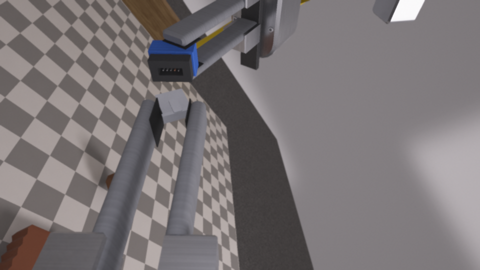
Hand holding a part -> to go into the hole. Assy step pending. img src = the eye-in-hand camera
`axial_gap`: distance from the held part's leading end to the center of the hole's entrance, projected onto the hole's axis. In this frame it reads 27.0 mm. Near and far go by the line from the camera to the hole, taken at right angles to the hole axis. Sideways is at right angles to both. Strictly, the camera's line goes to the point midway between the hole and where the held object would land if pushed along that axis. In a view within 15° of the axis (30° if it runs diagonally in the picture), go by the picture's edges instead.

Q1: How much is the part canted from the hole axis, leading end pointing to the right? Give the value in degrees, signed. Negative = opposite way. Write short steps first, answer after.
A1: Leading end at [168, 94]
10 mm back along its center line: [174, 105]
If it were straight, that would be at [165, 106]
The difference has a component of 8.2 px to the right
At about 1.87 px/mm, that's 8.2 / 1.87 = 4.4 mm
Its back end leans asin(4.4 / 10) = 26° that way, so its leading end points to the left
=> -26

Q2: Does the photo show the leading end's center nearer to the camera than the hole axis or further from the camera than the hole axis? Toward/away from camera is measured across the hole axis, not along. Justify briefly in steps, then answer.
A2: Leading end at [168, 94], hole at [170, 71]
Gap along the axis ≈ 27.0 mm
Pushed straight in, it lands at [176, 68]
Its miss has a component of 5.6 px nearer to the camera
Scale that way ≈ 1.26 px/mm
Offset = 5.6 / 1.26 = 4.4 mm
=> nearer

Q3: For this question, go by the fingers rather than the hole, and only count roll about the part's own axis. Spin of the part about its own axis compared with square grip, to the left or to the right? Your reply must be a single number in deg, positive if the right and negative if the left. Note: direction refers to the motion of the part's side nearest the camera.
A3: 2

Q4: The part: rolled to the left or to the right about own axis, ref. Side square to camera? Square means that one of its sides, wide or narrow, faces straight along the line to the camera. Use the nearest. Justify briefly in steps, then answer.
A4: Across its leading end, its midline runs from [155, 98] to [181, 91]
Square to the camera, that would run from [156, 100] to [181, 89]
So it's rolled about 11° to the right
=> right

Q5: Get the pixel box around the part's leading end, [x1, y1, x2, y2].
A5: [154, 88, 182, 101]

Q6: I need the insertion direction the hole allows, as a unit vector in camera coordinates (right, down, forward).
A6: [0.01, -0.73, 0.68]

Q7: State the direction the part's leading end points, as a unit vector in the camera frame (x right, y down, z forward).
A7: [-0.44, -0.71, 0.56]
